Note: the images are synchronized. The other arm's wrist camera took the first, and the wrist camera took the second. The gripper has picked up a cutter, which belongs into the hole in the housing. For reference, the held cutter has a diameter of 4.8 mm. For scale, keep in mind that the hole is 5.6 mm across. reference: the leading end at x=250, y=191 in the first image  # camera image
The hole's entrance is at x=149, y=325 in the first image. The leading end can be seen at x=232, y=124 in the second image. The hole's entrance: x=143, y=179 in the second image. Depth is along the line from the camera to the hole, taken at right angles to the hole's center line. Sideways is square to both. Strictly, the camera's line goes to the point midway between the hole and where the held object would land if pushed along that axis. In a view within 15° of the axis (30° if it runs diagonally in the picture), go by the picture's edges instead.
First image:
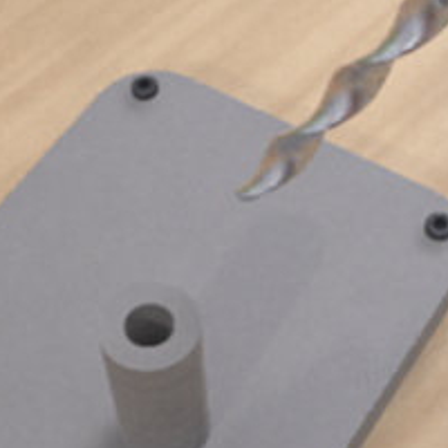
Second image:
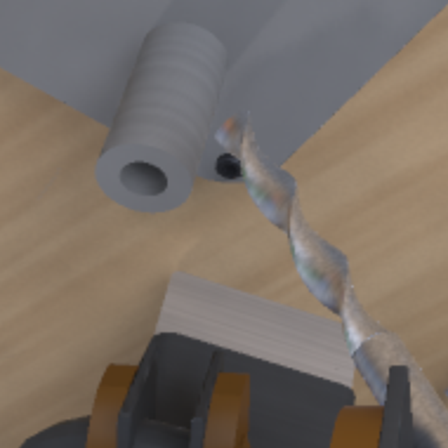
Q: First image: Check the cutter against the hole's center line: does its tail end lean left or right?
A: right

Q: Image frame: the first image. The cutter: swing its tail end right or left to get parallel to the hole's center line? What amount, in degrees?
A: 33 deg left

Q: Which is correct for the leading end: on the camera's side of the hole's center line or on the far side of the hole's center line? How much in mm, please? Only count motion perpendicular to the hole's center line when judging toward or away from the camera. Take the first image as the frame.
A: 13 mm to the far side

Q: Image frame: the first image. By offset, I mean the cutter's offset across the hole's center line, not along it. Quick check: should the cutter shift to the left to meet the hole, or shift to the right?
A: It should shift to the left.

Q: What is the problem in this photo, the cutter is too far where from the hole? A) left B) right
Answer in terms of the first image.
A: B
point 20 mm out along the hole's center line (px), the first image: x=130, y=214
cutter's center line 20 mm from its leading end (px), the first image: x=355, y=84
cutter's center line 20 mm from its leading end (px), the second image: x=311, y=247
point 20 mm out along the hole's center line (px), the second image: x=99, y=310
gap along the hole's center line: 4 mm
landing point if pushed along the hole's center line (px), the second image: x=239, y=98
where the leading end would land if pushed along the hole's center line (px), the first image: x=251, y=215

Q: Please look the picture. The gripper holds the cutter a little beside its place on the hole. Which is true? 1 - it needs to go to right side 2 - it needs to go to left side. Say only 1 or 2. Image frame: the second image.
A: 2

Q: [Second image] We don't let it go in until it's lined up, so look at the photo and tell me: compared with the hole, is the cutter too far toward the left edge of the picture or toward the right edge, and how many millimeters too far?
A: Toward the right edge, 7 mm
